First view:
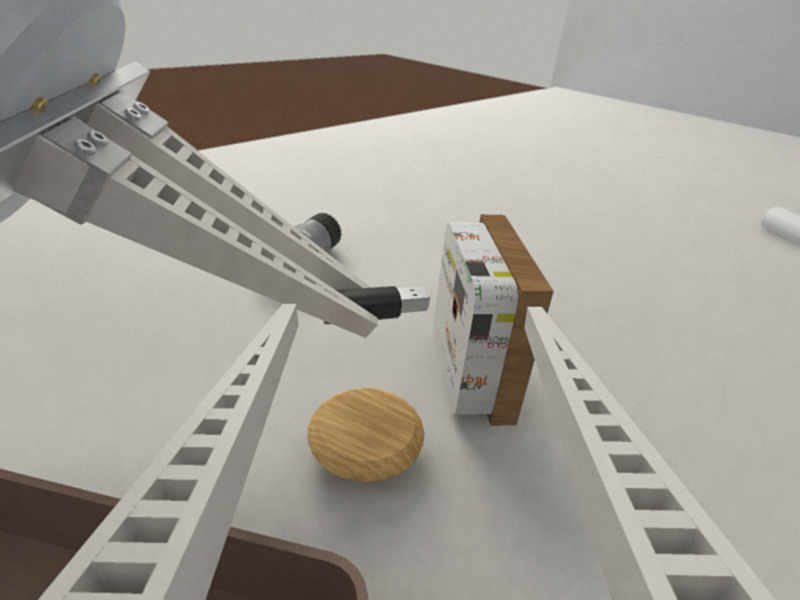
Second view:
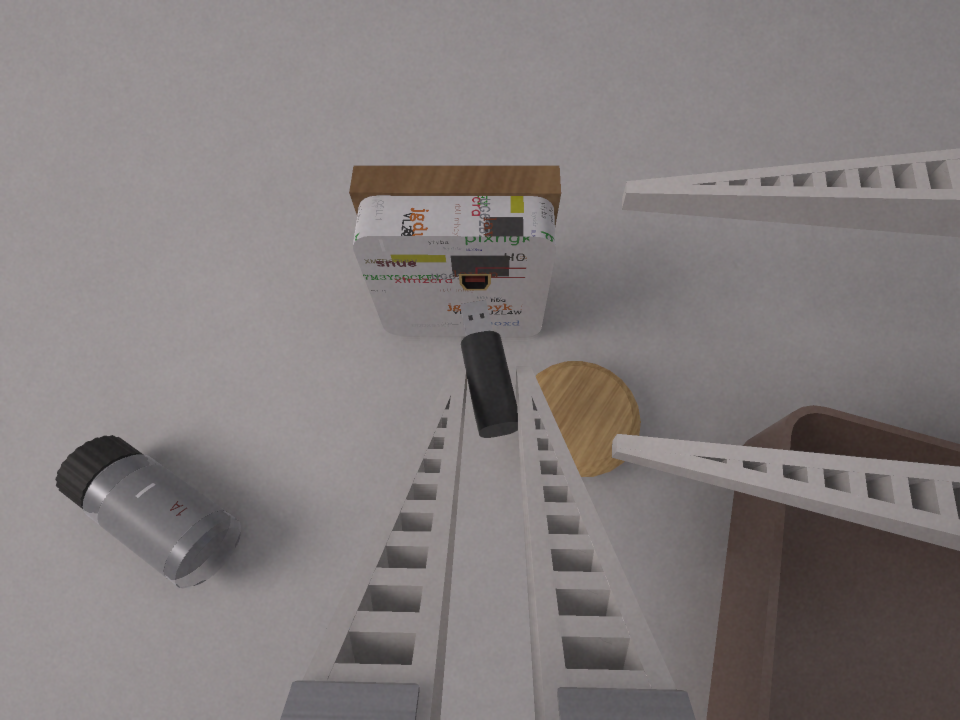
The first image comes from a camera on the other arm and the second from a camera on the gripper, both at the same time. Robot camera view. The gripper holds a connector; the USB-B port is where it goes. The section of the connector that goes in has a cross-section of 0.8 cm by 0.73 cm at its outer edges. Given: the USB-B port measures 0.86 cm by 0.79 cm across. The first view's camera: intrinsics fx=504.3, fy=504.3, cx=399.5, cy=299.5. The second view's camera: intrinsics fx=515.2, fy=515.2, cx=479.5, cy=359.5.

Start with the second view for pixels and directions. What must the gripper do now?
Tilt the connector's rear end 12° to the left and 2° away from the viewer, pivoting on its leading end. Move the connector 4.2 mm away from the viewer. Then slide it straight in.

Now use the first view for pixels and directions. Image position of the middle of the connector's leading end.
(426, 299)

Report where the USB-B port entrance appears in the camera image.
(455, 308)

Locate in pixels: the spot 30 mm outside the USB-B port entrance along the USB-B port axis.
(380, 307)

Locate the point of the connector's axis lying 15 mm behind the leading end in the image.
(389, 302)

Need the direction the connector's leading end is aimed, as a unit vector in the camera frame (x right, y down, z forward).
[0.95, -0.08, 0.29]

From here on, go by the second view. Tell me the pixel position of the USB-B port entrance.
(475, 282)

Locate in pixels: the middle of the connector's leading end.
(473, 307)

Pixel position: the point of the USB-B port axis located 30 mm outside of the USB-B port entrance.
(472, 364)

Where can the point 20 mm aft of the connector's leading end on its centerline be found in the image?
(485, 363)

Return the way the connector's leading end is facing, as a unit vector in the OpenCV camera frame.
[-0.19, -0.88, 0.44]

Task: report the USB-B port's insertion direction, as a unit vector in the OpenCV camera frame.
[0.02, -0.91, 0.42]

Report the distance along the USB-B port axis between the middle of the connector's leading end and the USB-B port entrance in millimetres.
12.2 mm

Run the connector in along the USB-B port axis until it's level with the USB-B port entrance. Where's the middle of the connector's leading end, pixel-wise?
(474, 275)

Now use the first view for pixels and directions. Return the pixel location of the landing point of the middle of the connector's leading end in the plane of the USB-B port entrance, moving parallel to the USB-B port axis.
(456, 299)
